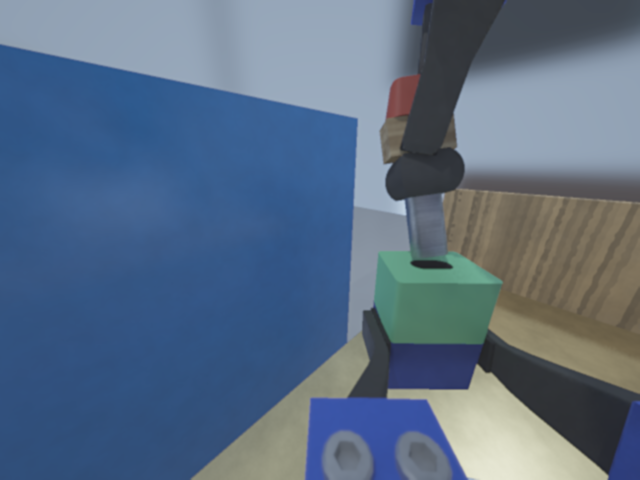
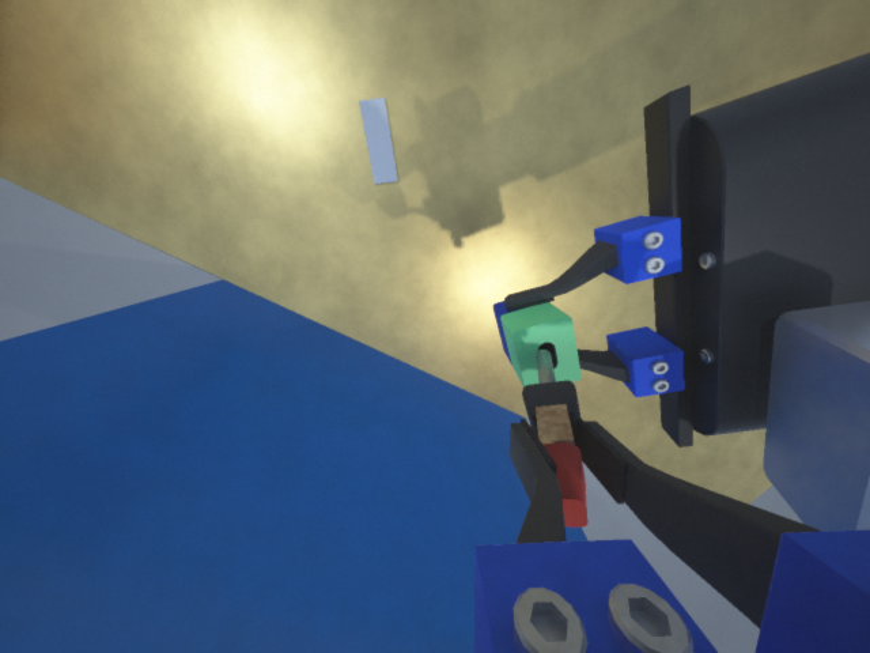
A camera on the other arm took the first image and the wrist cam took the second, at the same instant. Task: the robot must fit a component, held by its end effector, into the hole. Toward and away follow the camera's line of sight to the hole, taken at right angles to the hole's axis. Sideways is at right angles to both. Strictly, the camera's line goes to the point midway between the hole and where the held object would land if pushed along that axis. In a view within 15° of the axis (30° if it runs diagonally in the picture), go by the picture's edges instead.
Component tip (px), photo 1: [429, 255]
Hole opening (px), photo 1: [431, 264]
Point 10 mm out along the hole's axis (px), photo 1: [437, 230]
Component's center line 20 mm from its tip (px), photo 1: [421, 185]
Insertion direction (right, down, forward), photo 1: [0.00, 0.95, 0.32]
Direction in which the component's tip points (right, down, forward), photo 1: [0.14, 0.99, 0.05]
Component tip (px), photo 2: [544, 360]
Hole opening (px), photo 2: [547, 356]
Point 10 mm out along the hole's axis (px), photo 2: [559, 371]
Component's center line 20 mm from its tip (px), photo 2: [551, 405]
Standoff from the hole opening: 1.8 mm
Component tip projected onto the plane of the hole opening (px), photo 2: [542, 358]
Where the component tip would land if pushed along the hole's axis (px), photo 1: [428, 261]
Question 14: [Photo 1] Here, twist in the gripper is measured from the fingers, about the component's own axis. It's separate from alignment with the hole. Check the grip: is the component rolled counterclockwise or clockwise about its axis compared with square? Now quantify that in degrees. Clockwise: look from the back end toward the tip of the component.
20.3° counterclockwise
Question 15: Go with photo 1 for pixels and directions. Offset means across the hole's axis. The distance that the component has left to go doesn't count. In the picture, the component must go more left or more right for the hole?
More right
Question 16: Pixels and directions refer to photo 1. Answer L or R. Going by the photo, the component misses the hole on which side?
L
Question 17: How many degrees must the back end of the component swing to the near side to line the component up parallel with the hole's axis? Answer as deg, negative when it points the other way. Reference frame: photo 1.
+9.8
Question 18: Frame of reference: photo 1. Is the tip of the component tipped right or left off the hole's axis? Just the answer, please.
Right
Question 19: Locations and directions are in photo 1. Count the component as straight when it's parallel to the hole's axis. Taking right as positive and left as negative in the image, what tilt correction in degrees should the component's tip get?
-14.6°
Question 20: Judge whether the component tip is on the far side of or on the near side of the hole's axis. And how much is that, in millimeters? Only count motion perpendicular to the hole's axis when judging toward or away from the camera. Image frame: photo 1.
1.7 mm to the far side
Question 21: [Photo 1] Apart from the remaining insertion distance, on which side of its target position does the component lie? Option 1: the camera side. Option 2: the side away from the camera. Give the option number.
2
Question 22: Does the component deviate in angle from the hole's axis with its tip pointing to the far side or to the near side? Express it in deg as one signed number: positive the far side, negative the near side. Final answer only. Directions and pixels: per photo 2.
-1.4
